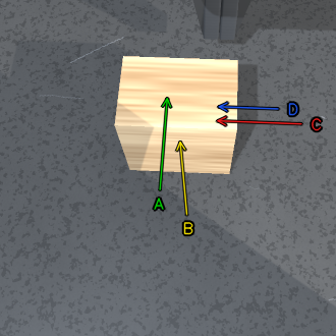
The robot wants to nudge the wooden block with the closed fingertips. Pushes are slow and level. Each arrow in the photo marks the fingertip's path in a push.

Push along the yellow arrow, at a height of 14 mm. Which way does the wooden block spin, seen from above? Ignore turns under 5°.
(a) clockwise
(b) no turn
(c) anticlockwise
b
